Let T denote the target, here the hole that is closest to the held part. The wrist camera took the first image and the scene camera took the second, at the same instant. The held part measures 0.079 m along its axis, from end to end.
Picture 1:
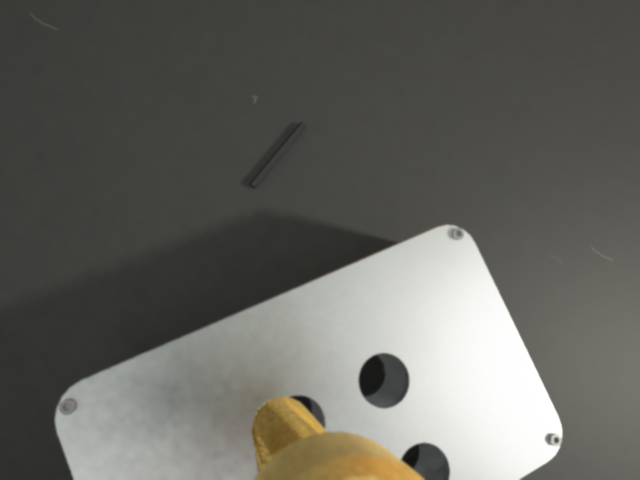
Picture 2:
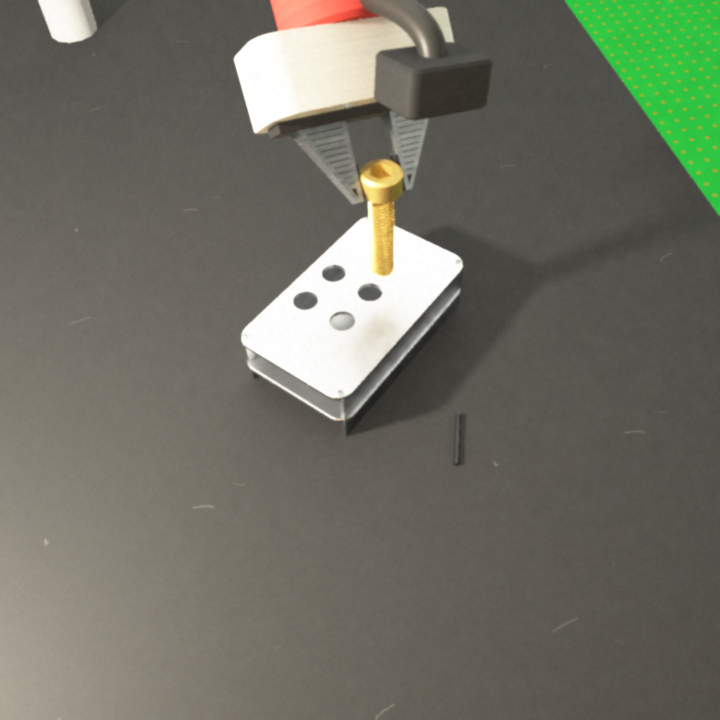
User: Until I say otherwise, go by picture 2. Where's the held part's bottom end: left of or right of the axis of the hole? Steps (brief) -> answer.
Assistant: Tip at [382, 269], hole at [370, 292]
Gap along the axis ≈ 21.6 mm
Pushed straight in, it lands at [382, 291]
Its miss has a component of 12.4 px right
Scale that way ≈ 1.47 px/mm
Offset = 12.4 / 1.47 = 8.4 mm
So: right
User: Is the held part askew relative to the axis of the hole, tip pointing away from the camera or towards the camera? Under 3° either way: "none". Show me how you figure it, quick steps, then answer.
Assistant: If it were straight, the held part would be seen about 44° from end-on
It's seen about 44° from end-on
Its rear end leans 44 - 44 = 0°
So: none
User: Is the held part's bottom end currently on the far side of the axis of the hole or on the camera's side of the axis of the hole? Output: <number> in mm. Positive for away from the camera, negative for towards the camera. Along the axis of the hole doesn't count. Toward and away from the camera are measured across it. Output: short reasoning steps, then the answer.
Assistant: Picture 2: tip at [382, 269], hole at [370, 292]
Picture 1: tip at [281, 426], hole at [297, 424]
Let g be the gap along the axis, d the offset away from picture 2's camera, and s the offset to the right in picture 2
s ≈ 8.4 mm
In picture 2 it looks 14.8 mm out along the axis: 0.68 g + 0.74 d - 0.01 s = 14.8
In picture 1 it looks -3.9 mm across the axis (right is positive): -0.9 d - 0.43 s = -3.9
Solving: g = 21.5 mm, d = 0.3 mm
So: 0.3
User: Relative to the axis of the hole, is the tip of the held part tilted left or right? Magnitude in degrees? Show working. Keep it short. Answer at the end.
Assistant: Tip at [382, 269]
50 mm back along its center line: [381, 210]
If it were straight, that would be at [381, 210]
The difference has a component of 0.0 px left
At about 1.67 px/mm, that's 0.0 / 1.67 = 0.0 mm
Its rear end leans asin(0.0 / 50) = 0° that way
So: 0°
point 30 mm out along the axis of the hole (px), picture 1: [314, 449]
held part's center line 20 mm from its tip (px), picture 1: [290, 445]
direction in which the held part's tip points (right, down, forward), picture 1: [-0.18, 0.19, 0.97]
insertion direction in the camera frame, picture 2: [0.03, 0.60, 0.80]
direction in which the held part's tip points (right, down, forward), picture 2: [0.03, 0.60, 0.80]
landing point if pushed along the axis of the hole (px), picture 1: [274, 412]
